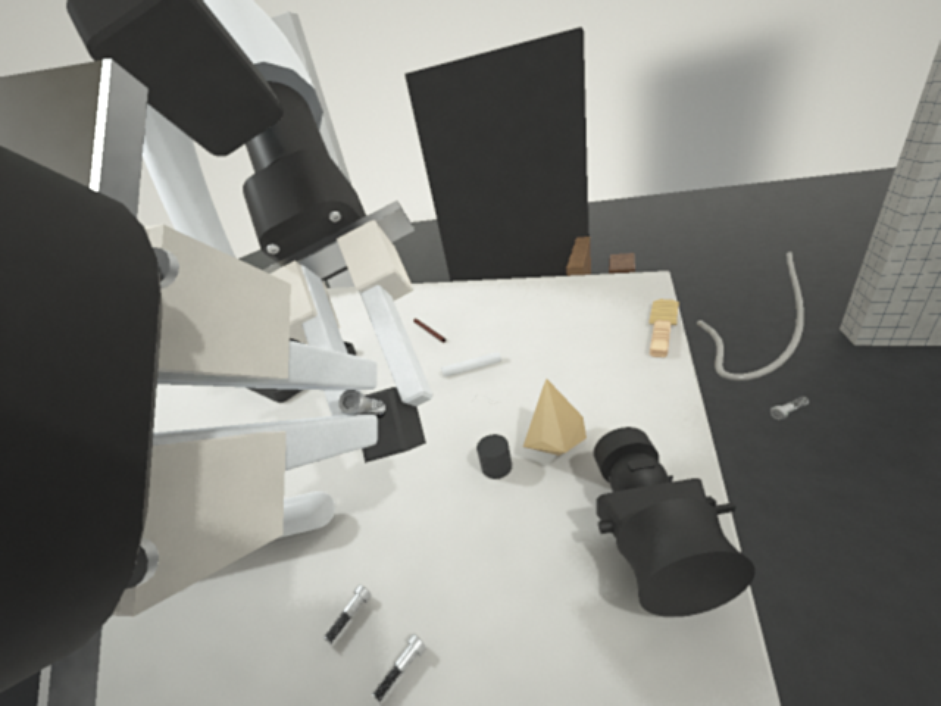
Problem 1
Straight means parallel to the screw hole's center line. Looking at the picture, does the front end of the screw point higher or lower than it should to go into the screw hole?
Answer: lower
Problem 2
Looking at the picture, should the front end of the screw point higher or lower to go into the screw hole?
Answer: higher
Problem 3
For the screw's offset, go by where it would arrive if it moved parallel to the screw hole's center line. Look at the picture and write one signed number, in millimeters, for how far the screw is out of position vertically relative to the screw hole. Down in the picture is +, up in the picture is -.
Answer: -1.5 mm
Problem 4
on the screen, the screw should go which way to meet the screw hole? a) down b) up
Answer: a
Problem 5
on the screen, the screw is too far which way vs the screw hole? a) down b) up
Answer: b
